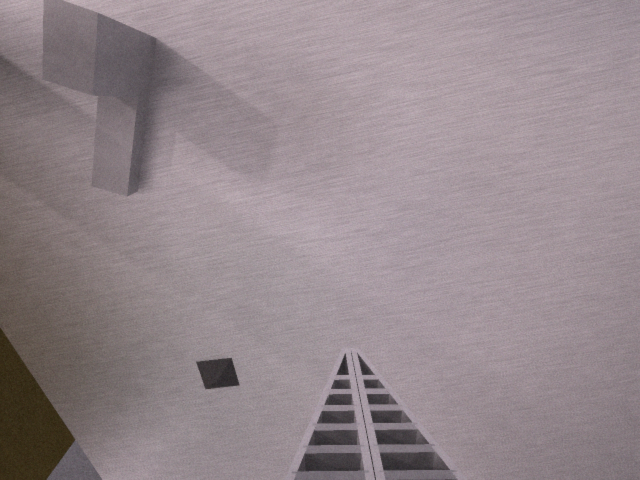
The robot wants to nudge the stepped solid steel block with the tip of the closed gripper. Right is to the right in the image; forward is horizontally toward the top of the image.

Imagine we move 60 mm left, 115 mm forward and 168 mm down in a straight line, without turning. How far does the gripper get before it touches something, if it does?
All the way
